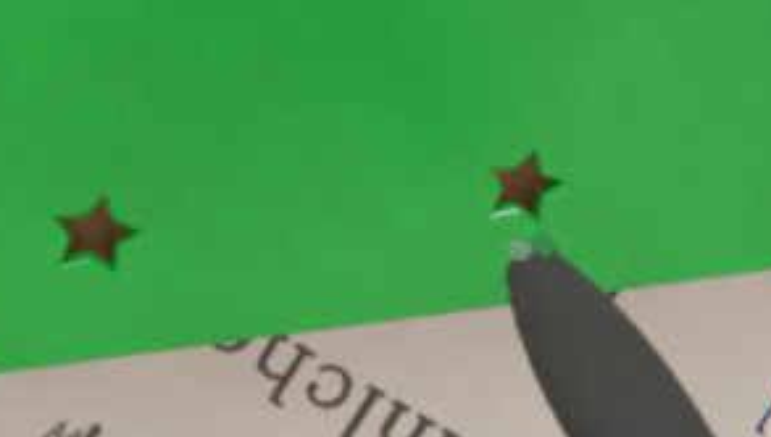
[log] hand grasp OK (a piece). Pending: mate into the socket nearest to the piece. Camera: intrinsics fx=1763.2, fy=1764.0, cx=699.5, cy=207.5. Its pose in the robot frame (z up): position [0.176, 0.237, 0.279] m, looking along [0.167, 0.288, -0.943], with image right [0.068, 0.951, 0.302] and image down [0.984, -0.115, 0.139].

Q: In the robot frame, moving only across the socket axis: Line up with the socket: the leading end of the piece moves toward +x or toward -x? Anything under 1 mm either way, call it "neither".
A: -x

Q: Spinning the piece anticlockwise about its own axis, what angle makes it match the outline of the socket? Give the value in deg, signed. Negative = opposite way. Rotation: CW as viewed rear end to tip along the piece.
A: 8

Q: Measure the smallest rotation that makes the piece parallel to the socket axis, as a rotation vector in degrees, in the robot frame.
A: [0, 0, 0]

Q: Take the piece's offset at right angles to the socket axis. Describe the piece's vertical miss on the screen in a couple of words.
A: Too far down

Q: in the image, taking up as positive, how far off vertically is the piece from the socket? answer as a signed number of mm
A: -1.7 mm

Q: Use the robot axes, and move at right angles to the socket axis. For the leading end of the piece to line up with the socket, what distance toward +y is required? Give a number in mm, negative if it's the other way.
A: 3.9

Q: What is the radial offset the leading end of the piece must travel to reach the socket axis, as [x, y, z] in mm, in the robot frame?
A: [-1.7, 3.9, 0.4]

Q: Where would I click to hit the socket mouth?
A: (524, 188)

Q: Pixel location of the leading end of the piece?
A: (528, 253)

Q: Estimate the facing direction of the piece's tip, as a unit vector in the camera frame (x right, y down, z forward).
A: [-0.31, -0.34, 0.89]

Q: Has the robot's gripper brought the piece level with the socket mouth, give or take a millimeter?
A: no

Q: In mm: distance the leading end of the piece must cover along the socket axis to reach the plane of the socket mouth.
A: 19.0 mm

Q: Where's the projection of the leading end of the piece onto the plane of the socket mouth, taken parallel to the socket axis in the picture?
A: (497, 203)

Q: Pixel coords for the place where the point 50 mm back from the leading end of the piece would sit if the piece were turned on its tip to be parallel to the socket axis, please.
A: (637, 430)
